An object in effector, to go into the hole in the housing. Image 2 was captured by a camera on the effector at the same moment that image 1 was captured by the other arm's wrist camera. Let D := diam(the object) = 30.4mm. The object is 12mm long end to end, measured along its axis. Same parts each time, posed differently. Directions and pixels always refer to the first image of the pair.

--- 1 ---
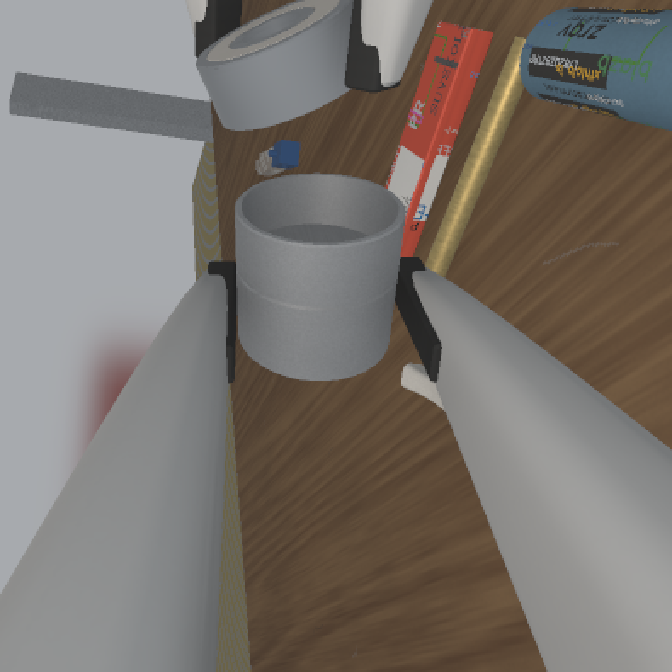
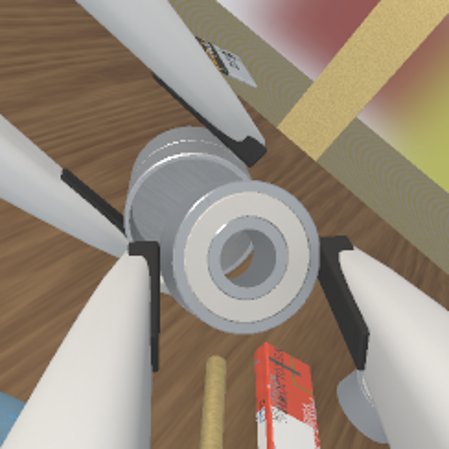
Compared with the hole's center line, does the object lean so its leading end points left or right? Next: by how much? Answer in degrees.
Right, 21 degrees
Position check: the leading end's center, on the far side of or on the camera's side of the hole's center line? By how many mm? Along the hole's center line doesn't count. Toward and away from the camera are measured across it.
Far side, 3.9 mm

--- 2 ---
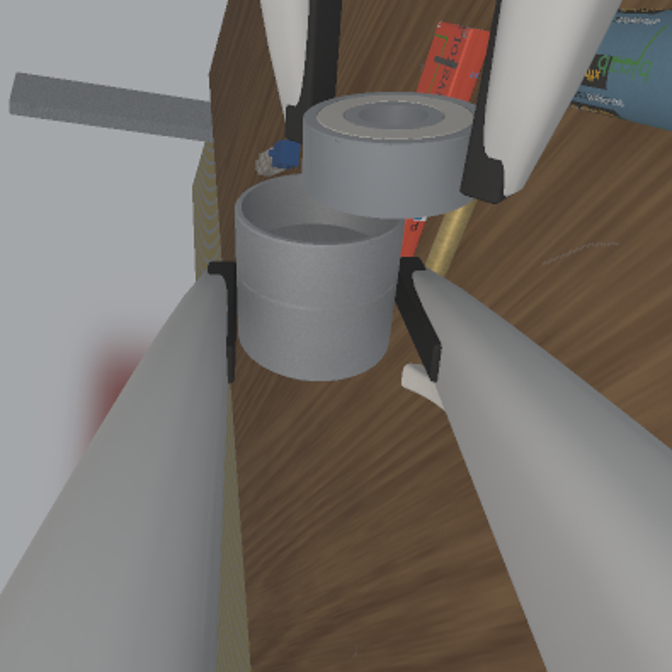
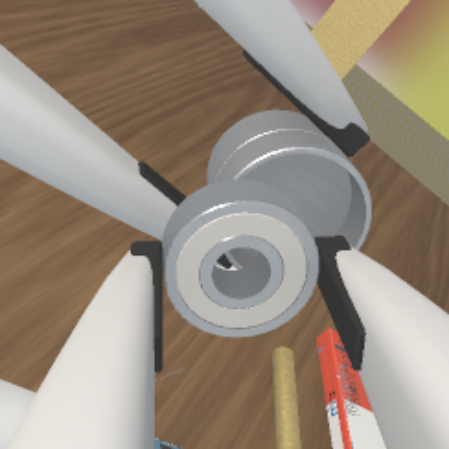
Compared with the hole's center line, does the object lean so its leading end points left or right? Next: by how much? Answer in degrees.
Right, 1 degree
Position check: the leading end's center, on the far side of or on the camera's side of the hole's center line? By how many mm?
Camera's side, 7.0 mm
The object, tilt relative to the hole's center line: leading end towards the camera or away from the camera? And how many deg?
Towards, 1 degree

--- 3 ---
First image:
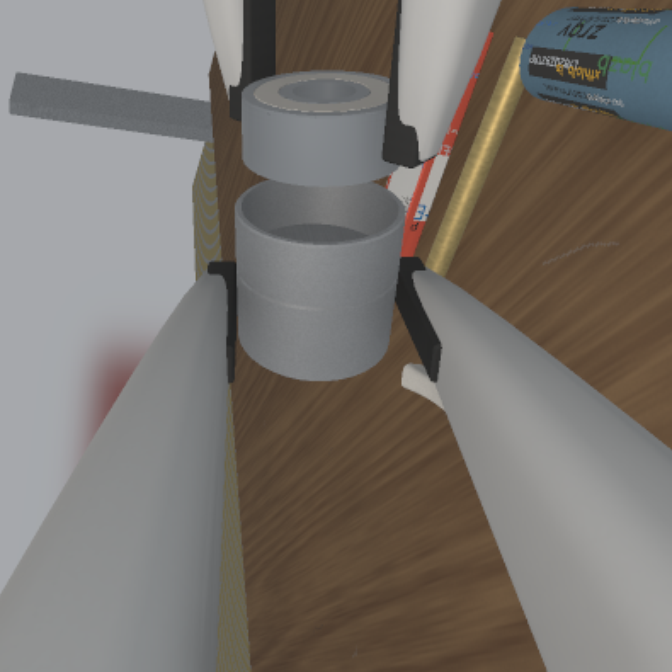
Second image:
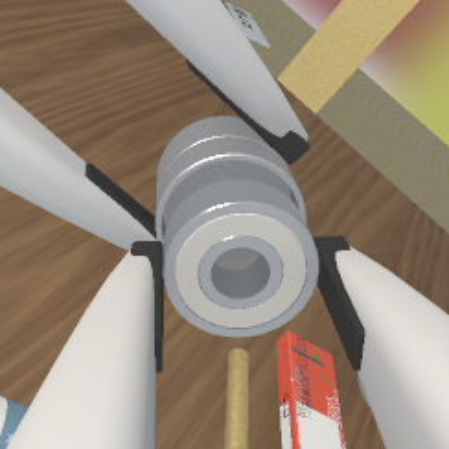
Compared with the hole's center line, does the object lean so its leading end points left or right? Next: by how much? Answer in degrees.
0 degrees
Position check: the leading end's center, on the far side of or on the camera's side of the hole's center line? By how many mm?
0.0 mm
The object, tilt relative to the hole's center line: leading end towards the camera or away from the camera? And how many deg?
0 degrees

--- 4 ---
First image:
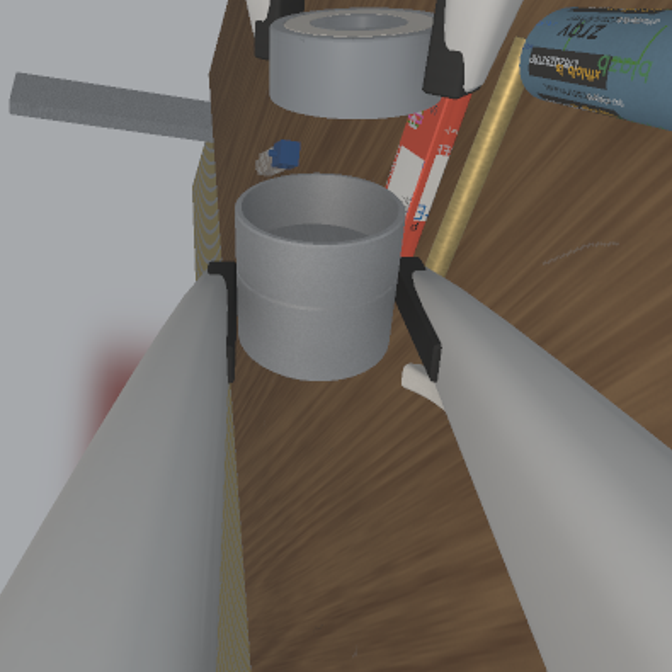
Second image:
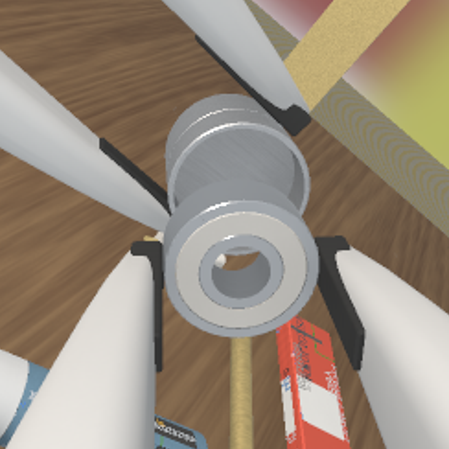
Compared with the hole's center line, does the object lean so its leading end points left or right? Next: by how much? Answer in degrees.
0 degrees
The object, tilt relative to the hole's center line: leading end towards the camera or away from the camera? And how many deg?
0 degrees

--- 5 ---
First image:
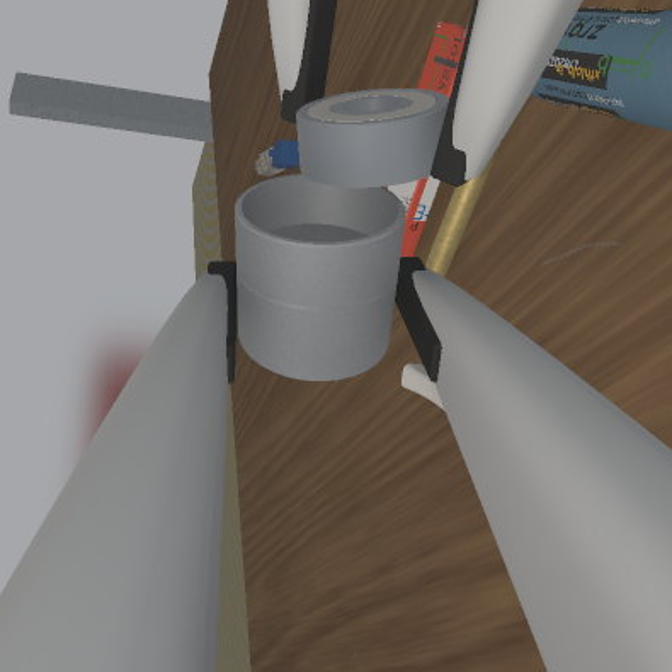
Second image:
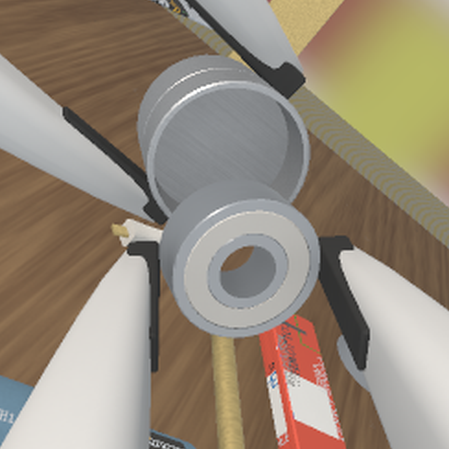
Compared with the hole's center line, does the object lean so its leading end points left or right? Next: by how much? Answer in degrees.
Right, 6 degrees
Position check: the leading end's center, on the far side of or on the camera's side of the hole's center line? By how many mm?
Far side, 13.7 mm
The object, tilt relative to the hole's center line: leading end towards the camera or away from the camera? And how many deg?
Towards, 4 degrees
